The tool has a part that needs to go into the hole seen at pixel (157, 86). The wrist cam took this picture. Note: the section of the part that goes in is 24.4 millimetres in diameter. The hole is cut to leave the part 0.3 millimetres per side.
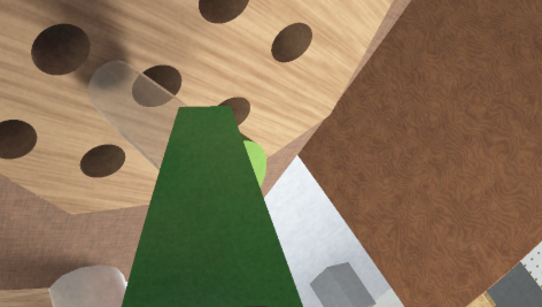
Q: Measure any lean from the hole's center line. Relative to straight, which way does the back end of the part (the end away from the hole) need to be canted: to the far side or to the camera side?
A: Far side
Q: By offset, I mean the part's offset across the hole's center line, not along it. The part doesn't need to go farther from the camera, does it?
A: Yes, it does.
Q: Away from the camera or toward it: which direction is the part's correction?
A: Away from the camera.
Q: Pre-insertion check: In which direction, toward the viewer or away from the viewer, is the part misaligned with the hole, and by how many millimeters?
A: Toward the viewer, 16.3 mm
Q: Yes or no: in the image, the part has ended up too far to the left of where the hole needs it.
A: Yes
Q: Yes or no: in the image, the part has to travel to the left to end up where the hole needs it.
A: No
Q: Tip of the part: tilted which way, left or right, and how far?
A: 16° to the left
